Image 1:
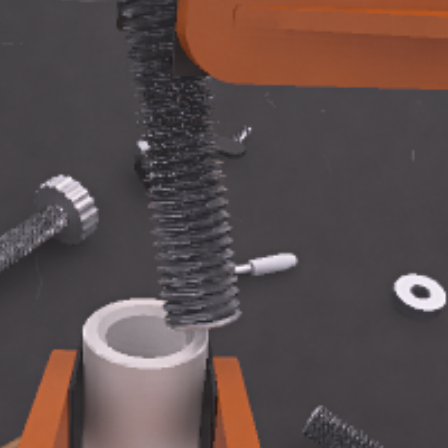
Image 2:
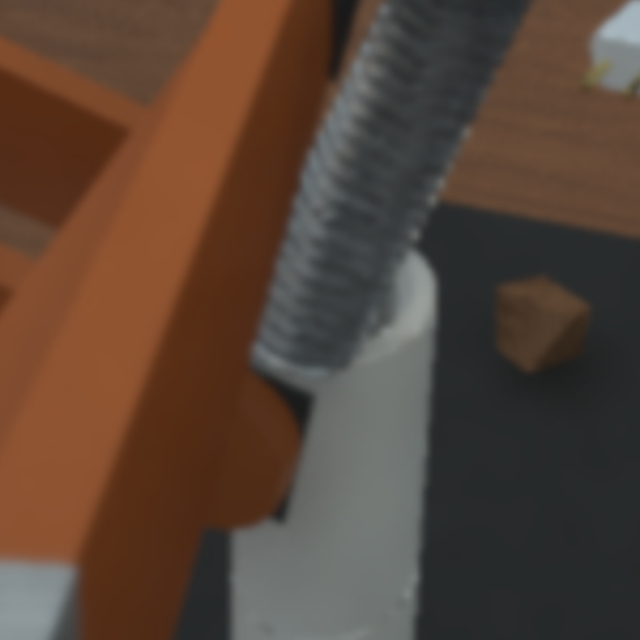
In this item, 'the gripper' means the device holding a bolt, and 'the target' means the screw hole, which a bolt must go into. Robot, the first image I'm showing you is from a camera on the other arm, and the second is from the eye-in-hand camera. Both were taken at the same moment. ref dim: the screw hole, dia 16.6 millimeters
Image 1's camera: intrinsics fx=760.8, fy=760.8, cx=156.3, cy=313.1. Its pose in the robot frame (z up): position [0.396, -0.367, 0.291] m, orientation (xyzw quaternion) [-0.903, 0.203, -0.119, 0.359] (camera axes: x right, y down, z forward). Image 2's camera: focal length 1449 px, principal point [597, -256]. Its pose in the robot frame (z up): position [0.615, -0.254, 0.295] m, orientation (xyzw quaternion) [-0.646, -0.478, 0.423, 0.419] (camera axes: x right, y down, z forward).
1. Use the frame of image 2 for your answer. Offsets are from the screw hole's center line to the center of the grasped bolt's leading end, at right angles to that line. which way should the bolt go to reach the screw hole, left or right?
right
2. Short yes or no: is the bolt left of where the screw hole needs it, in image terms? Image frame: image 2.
Yes
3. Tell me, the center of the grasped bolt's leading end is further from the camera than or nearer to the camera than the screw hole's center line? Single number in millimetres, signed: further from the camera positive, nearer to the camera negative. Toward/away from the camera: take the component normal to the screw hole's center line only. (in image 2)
-10.3
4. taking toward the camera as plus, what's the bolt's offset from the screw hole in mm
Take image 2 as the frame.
+10.3 mm
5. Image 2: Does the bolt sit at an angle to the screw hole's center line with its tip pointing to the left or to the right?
left
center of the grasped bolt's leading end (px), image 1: [202, 320]
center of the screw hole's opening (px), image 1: [146, 329]
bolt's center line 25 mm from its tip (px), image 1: [187, 197]
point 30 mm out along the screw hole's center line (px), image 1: [152, 192]
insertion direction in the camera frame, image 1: [-0.04, 0.85, 0.53]
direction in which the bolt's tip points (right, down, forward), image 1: [0.14, 0.96, 0.24]
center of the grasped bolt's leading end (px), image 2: [297, 332]
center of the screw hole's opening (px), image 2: [337, 290]
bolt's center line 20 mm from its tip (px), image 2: [361, 200]
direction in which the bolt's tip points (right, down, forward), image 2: [-0.43, 0.88, 0.23]
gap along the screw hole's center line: 2.7 mm
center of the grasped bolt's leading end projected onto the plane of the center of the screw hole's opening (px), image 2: [296, 350]
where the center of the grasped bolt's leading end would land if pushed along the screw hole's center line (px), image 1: [201, 331]
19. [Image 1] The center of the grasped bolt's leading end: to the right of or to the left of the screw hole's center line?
right
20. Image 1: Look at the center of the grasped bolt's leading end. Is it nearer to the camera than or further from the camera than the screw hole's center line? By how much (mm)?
0.9 mm further
